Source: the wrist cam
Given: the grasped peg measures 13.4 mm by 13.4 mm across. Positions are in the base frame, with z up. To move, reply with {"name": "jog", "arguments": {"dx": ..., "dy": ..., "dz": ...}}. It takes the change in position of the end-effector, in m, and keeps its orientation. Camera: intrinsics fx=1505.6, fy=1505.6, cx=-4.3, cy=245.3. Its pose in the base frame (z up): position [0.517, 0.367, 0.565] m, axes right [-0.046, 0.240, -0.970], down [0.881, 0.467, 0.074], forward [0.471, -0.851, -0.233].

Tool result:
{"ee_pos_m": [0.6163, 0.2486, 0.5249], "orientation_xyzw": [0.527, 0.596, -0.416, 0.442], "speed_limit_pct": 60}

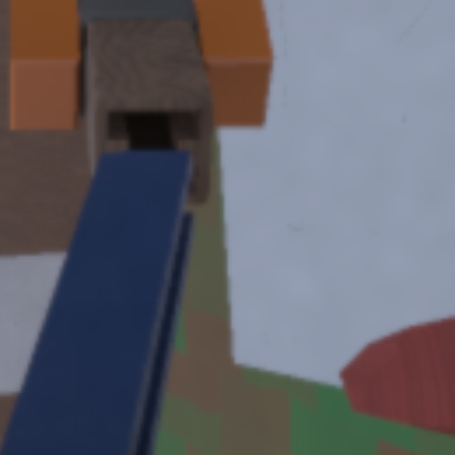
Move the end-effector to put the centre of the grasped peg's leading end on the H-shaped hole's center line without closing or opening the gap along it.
{"name": "jog", "arguments": {"dx": 0.0020, "dy": 0.0006, "dz": -0.0022}}
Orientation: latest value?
[0.527, 0.596, -0.416, 0.442]
